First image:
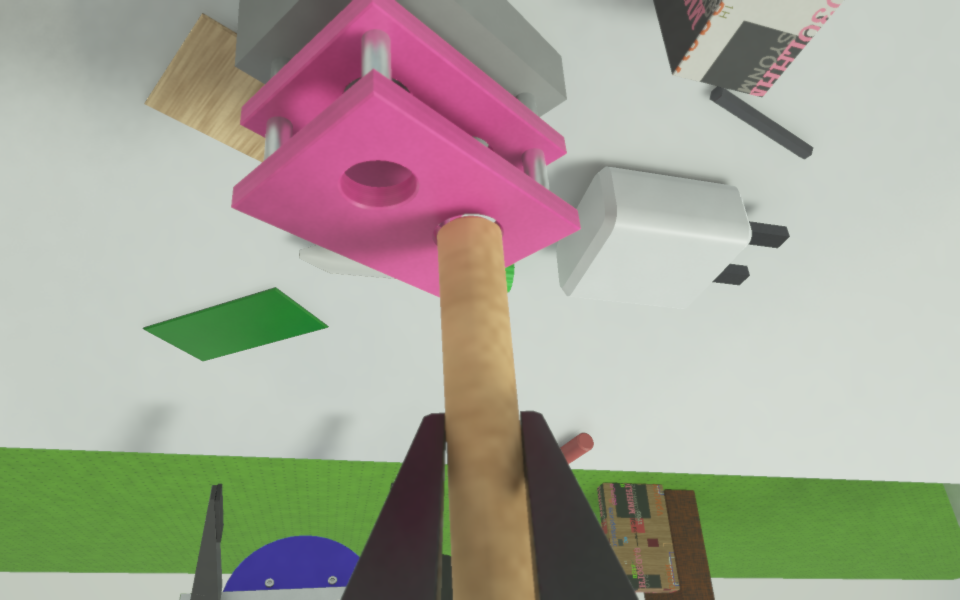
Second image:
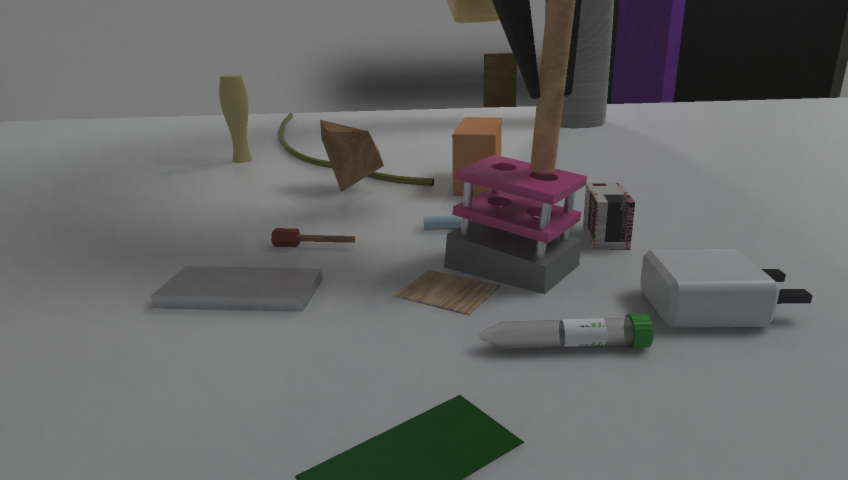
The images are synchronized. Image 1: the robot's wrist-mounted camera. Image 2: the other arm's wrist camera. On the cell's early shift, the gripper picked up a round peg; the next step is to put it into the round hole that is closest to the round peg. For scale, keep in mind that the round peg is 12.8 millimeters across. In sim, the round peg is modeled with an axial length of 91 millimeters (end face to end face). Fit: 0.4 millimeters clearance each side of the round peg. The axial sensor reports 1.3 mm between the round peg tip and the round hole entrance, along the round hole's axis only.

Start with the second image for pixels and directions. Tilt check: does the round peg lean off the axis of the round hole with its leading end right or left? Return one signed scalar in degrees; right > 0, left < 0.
1
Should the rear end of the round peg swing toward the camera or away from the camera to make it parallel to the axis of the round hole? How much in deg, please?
0°
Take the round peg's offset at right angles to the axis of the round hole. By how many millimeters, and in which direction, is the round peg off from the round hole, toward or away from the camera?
3.4 mm away from the camera
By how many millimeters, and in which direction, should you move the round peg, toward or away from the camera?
3.4 mm toward the camera
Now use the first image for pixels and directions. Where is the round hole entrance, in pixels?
[468, 235]
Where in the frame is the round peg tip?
[469, 230]
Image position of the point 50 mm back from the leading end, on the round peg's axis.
[486, 483]
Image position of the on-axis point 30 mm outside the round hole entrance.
[480, 371]
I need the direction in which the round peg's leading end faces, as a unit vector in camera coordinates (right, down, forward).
[-0.07, -0.88, 0.47]
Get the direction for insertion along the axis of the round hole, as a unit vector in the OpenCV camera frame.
[-0.08, -0.88, 0.47]
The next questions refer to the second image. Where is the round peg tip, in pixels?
[542, 171]
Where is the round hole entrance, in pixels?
[544, 176]
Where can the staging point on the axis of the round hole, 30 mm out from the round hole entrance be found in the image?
[551, 118]
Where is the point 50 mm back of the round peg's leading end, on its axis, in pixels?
[553, 72]
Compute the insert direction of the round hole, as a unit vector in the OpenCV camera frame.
[-0.05, 0.91, 0.41]
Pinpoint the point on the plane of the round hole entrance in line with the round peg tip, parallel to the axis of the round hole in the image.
[541, 174]
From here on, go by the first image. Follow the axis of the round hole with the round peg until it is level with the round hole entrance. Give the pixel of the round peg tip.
[468, 225]
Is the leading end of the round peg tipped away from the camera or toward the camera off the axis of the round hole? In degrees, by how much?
0°
